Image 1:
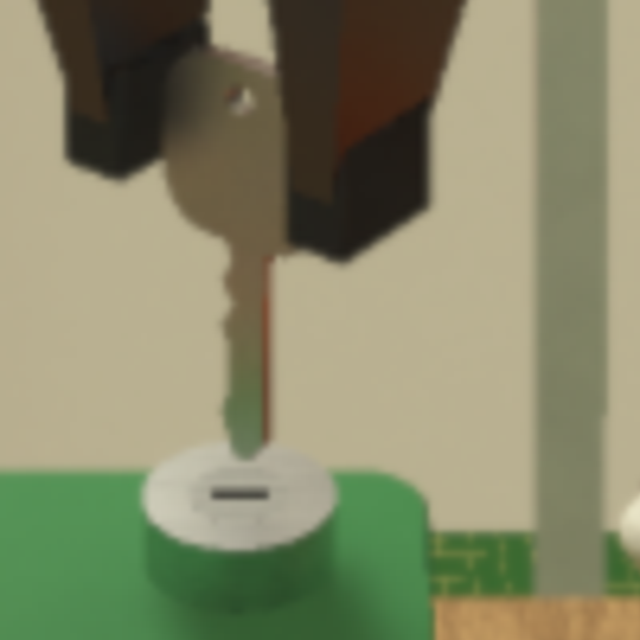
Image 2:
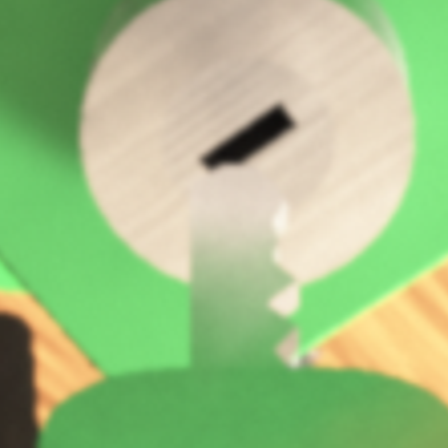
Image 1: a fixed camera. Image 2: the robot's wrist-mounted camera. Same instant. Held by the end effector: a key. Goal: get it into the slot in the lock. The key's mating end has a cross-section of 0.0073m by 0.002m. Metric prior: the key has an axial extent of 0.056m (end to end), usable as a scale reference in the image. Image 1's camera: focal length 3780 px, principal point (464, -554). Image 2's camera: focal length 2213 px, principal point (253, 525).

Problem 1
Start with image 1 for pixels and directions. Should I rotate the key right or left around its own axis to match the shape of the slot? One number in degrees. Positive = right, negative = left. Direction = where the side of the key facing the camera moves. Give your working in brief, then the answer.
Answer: Across its tip, its midline runs from (238, 453) to (252, 458)
Matched to the slot, that would run from (236, 456) to (253, 456)
So it's rolled about 36° left
Answer: 36
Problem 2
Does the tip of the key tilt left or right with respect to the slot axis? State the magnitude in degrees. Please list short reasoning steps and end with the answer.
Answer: Tip at (245, 456)
50 mm back along its center line: (247, 100)
If it were straight, that would be at (246, 108)
The difference has a component of 0.8 px right
At about 7.93 px/mm, that's 0.8 / 7.93 = 0.1 mm
Its back end leans asin(0.1 / 50) = 0° that way
Answer: 0°
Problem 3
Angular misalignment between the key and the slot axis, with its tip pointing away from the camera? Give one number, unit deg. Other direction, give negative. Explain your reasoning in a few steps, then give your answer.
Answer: Tip at (245, 456)
50 mm back along its center line: (247, 100)
If it were straight, that would be at (246, 108)
The difference has a component of 7.9 px farther from the camera
At about 3.66 px/mm, that's 7.9 / 3.66 = 2.2 mm
Its back end leans asin(2.2 / 50) = 3° that way, so its tip points closer to the camera
Answer: -3
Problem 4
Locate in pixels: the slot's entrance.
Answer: (239, 494)
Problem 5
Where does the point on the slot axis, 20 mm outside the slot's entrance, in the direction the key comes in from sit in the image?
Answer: (239, 358)
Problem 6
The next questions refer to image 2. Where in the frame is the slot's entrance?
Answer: (247, 141)
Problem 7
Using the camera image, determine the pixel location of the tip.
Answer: (240, 177)
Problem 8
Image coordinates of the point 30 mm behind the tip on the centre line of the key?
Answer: (248, 382)
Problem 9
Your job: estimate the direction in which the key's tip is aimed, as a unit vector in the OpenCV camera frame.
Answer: [-0.02, -0.56, 0.83]
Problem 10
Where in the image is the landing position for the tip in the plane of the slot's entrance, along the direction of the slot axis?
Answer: (240, 148)
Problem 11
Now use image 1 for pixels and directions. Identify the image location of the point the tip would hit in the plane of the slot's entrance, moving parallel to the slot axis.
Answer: (245, 493)
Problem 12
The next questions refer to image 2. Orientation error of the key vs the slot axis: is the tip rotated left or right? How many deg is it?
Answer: left, 1°
